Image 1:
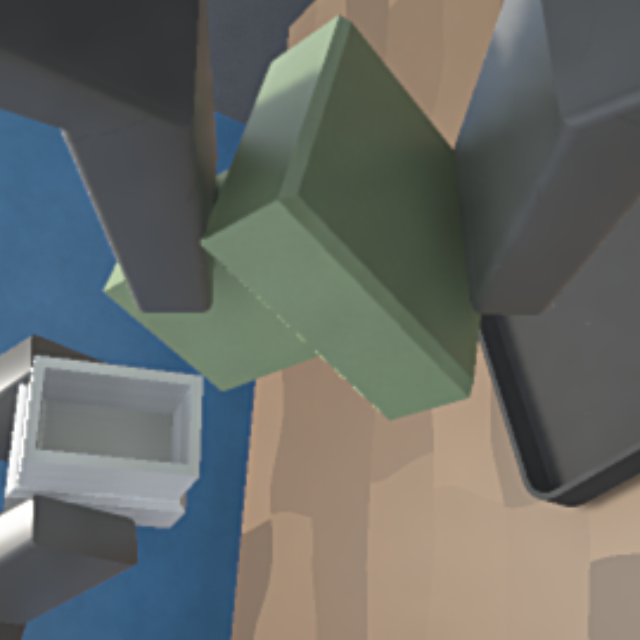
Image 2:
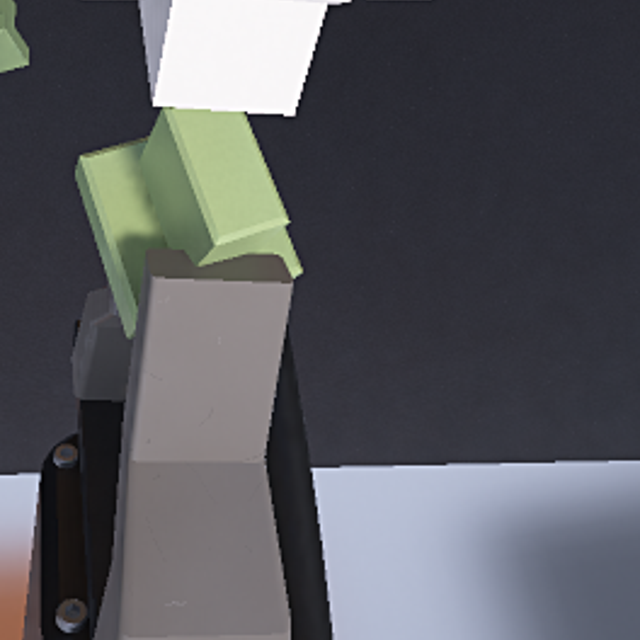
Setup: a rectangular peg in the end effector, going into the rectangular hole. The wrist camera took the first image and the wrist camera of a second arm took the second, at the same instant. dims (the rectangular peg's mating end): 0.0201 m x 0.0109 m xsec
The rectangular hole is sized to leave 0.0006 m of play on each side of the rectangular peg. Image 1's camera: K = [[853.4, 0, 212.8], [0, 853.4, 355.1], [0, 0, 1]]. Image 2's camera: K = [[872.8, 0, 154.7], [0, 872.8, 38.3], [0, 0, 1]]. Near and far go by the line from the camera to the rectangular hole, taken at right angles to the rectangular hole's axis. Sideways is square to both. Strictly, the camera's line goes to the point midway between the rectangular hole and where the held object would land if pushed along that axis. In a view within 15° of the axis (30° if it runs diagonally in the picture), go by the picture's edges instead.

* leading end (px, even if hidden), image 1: (174, 312)
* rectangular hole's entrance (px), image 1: (116, 415)
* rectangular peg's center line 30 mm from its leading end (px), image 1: (371, 216)
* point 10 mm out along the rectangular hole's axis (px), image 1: (127, 391)
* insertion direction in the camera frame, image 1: [-0.25, 0.39, 0.89]
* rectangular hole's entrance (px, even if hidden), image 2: (208, 45)
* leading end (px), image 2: (226, 161)
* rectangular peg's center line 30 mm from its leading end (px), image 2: (183, 222)
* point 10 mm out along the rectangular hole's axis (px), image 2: (193, 112)
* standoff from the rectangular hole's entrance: 20.7 mm
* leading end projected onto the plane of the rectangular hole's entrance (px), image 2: (259, 33)
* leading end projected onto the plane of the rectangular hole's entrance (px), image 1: (144, 374)
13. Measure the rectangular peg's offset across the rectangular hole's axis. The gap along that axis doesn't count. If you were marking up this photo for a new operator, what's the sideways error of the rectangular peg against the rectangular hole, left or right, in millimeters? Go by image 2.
Right, 5.5 mm
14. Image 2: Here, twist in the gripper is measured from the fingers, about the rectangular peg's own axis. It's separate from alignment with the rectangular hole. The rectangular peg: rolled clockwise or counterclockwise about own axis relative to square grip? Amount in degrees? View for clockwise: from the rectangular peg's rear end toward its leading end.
clockwise, 19°
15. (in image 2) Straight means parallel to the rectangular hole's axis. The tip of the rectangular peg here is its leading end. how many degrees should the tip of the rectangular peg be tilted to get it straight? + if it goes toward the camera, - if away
-28°
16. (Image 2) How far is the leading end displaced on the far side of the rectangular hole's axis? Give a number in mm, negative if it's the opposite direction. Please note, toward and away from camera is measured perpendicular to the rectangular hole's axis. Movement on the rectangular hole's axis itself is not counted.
5.4
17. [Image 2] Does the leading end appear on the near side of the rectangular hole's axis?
no
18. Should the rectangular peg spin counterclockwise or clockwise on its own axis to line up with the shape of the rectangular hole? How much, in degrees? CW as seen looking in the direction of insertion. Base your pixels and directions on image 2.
counterclockwise, 19°
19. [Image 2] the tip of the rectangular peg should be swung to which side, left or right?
left
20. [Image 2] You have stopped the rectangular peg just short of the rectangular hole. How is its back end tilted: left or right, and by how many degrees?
Left, 7°
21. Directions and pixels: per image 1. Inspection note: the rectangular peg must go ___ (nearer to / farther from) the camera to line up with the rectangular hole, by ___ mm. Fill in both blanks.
Nearer to, 7.6 mm
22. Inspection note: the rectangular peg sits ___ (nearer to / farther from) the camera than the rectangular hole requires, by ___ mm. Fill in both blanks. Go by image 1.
Farther from, 7.6 mm
